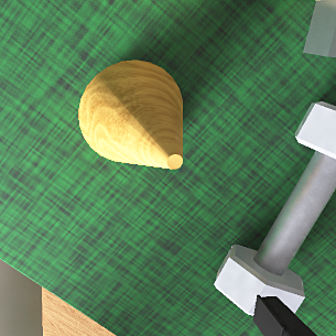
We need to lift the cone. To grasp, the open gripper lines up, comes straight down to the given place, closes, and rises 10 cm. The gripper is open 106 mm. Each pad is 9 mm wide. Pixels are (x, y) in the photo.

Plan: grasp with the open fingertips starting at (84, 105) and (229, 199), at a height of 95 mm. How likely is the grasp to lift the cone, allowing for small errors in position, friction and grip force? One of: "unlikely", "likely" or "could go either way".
likely
